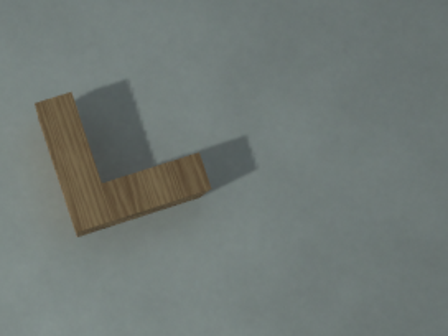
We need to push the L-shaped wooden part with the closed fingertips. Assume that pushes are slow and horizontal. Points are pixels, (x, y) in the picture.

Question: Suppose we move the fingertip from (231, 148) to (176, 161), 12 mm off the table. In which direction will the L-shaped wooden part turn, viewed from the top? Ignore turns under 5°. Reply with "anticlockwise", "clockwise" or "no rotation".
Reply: no rotation
